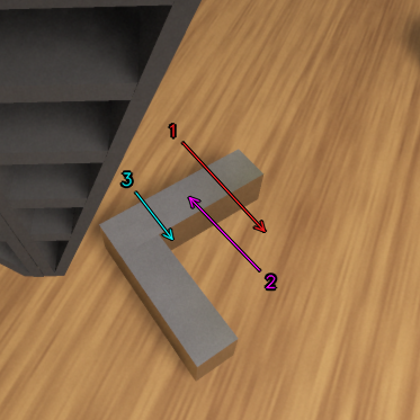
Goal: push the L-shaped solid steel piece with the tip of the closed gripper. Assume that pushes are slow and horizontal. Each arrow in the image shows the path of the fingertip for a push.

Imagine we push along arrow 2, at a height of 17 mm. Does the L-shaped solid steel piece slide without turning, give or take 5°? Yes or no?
No
